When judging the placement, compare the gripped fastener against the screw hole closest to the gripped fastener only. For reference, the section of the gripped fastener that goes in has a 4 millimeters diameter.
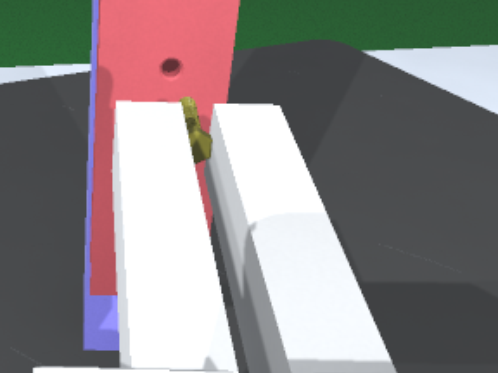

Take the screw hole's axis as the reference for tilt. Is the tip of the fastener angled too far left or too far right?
Too far right
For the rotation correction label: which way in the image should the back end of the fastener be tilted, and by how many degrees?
Right, 2°
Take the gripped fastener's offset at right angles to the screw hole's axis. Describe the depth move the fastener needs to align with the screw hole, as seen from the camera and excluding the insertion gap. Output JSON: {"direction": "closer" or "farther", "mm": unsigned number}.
{"direction": "closer", "mm": 4}
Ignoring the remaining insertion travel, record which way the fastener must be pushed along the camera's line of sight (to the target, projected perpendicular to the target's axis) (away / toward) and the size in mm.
Toward, 4 mm
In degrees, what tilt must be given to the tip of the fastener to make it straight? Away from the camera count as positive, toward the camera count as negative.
-5°
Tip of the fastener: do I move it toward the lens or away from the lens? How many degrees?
Toward the lens, 5°
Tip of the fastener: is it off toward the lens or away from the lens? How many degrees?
Away from the lens, 5°
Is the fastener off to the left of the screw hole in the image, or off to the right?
It's off to the right.
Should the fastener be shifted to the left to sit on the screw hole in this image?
Yes
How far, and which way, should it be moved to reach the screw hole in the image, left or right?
1 mm left
